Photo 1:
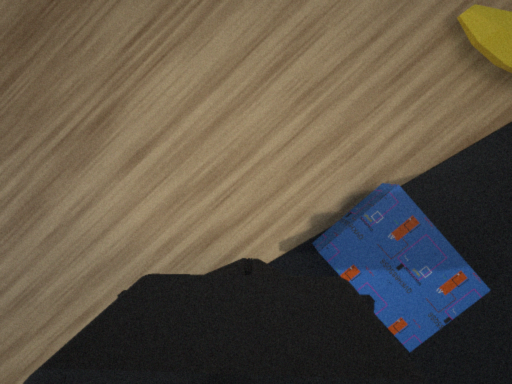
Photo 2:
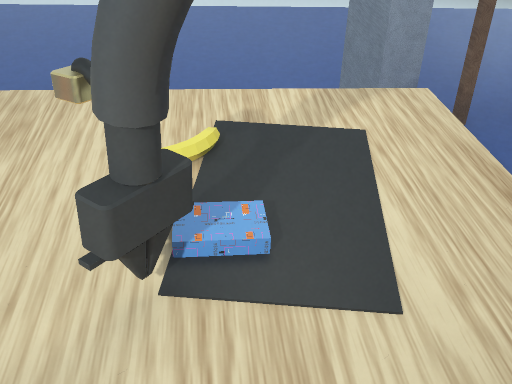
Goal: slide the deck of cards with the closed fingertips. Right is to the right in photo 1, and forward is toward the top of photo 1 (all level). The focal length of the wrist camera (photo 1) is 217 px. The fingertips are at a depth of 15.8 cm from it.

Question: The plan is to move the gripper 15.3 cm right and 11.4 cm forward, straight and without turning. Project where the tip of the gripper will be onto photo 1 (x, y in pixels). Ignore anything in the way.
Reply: [480, 100]

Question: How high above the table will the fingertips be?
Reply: 1.5 cm

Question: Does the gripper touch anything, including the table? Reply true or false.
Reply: false

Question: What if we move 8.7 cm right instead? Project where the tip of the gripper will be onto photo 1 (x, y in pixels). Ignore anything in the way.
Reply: [371, 264]

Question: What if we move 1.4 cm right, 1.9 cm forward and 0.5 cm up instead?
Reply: [269, 240]

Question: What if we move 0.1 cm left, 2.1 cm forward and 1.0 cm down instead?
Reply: [249, 230]
